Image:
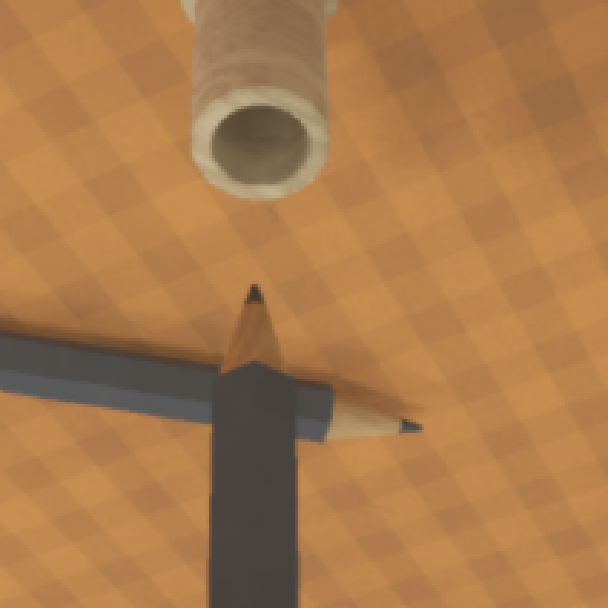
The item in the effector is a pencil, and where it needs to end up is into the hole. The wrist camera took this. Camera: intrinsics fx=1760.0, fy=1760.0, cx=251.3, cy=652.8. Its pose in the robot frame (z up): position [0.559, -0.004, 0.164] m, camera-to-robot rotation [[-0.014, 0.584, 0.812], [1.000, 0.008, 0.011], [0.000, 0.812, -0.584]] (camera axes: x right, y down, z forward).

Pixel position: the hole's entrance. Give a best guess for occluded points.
[260, 147]
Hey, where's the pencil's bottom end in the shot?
[254, 286]
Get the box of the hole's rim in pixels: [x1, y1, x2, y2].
[211, 106, 309, 186]
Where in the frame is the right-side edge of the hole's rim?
[309, 147]
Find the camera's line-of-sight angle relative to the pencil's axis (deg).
43°
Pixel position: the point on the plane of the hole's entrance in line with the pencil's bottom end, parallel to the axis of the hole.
[254, 145]
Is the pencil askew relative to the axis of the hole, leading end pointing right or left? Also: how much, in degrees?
0°
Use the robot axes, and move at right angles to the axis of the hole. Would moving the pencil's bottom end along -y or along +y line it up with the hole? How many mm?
+y, 0.6 mm
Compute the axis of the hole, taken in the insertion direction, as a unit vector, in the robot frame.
[0.00, 0.00, -1.00]
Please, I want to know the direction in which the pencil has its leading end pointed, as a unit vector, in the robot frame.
[0.00, 0.00, -1.00]
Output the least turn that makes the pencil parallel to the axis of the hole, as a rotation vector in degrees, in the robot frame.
[0, 0, 0]
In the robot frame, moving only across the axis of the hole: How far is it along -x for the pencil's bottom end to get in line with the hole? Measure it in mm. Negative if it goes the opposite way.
-0.3
